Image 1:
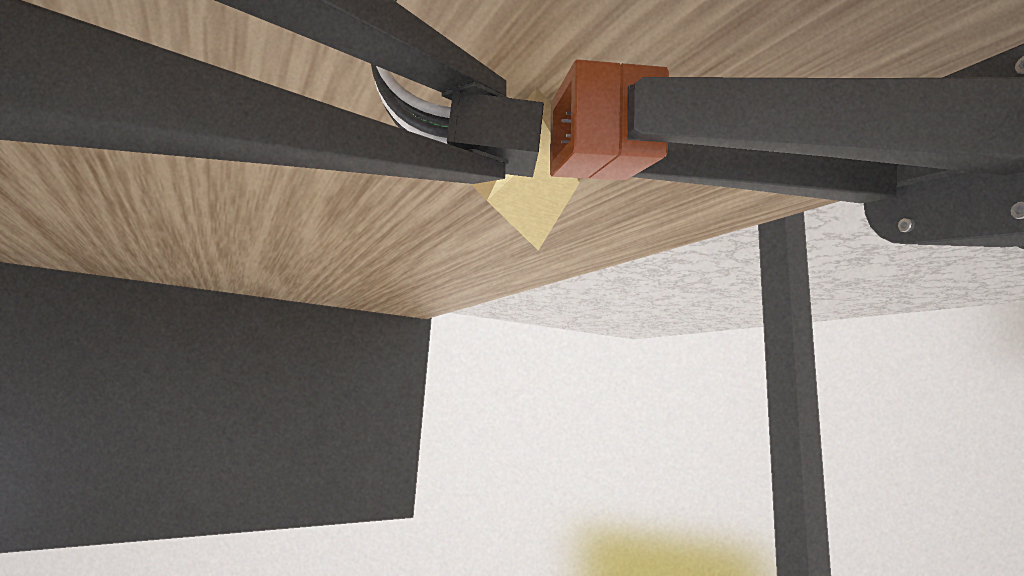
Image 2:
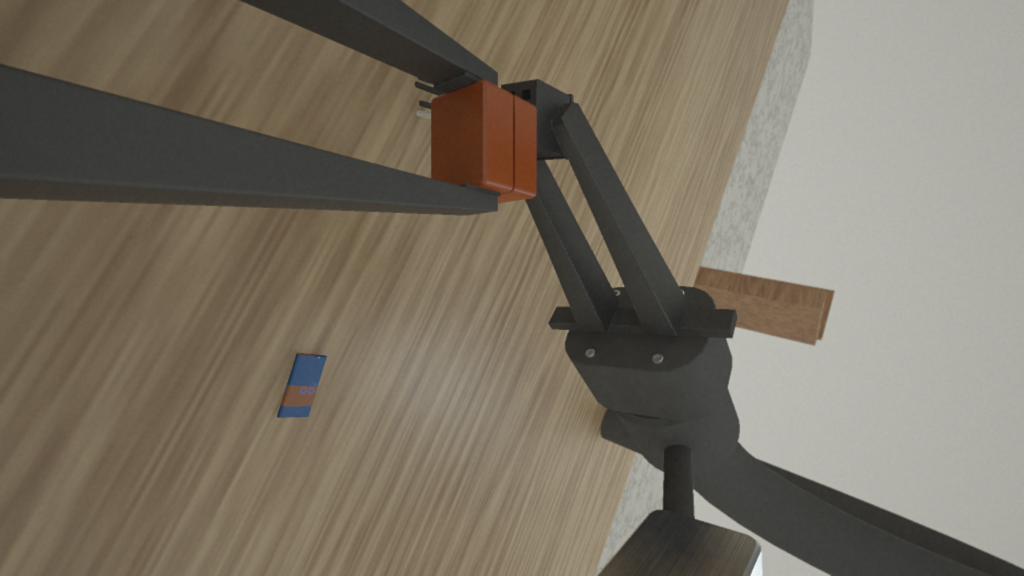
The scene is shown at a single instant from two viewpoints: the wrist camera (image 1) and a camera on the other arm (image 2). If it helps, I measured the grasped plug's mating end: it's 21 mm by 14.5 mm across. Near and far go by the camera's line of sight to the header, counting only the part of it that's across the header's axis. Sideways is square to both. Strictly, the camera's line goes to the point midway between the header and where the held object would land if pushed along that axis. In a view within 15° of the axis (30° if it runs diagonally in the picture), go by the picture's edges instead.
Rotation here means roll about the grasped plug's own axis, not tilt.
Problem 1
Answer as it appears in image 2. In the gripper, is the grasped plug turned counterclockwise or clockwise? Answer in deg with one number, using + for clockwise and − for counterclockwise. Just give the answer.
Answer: 6
